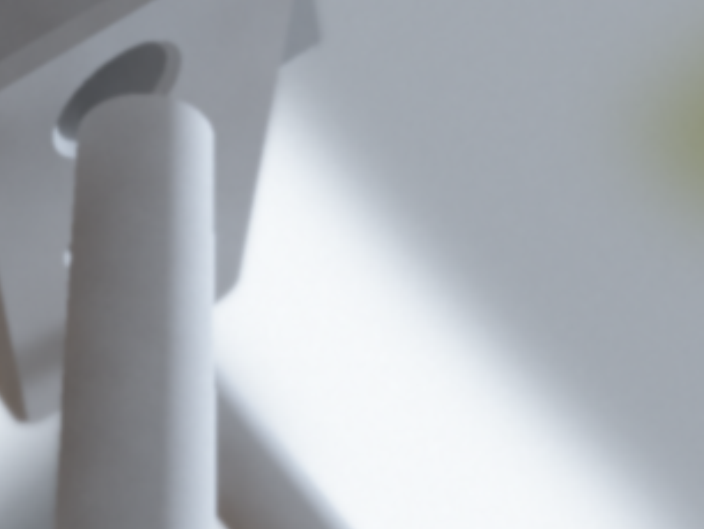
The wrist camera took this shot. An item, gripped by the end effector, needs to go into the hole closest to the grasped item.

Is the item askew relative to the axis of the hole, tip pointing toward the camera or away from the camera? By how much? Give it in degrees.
23 deg away
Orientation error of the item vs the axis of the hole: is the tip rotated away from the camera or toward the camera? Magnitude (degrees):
23 deg away
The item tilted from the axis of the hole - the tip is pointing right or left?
right
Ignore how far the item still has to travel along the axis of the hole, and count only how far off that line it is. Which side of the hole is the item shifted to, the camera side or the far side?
The camera side, 1 mm.
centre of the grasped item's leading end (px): (145, 138)
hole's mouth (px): (118, 100)
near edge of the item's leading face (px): (125, 95)
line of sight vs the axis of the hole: 64 deg
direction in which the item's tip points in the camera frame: [0.01, -0.85, 0.52]
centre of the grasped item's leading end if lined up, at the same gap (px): (153, 140)
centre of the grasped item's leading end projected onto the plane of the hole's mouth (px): (110, 97)
